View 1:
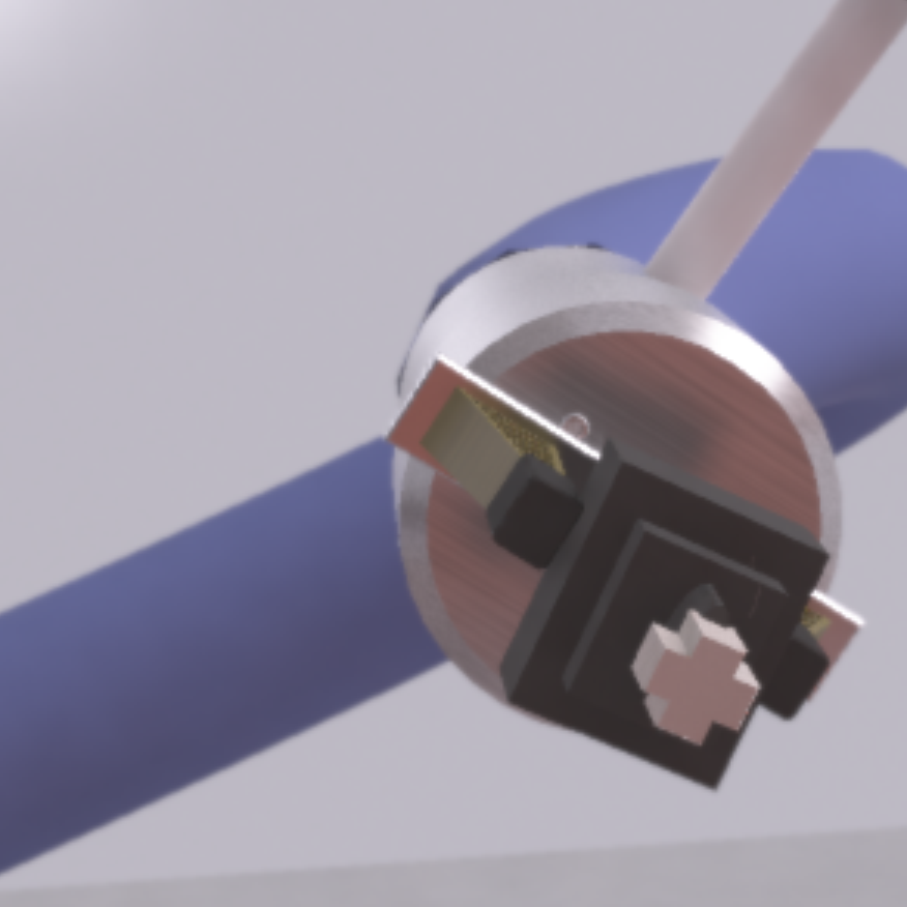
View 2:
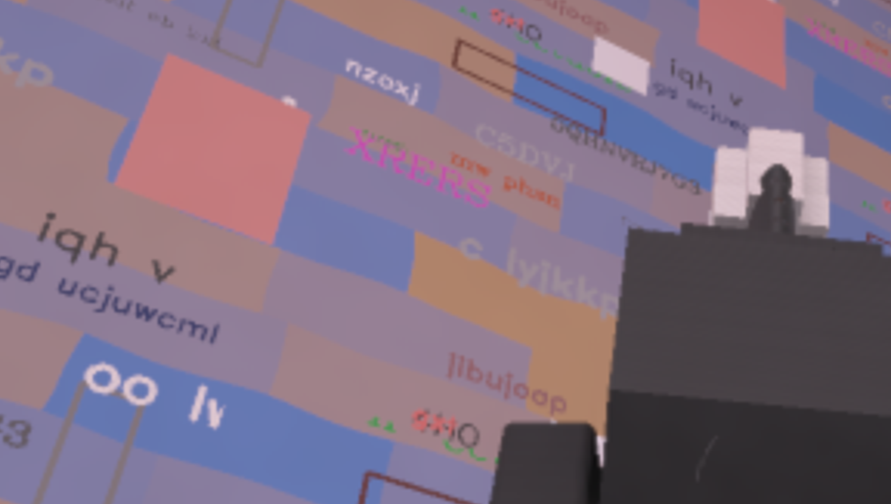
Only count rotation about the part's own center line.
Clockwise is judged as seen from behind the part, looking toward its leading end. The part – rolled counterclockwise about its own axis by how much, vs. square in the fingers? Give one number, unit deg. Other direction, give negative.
-7.8
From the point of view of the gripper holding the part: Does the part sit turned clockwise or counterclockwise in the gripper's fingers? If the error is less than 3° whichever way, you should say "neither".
clockwise
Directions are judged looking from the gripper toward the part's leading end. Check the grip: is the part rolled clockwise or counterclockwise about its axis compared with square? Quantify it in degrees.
clockwise, 7.8°
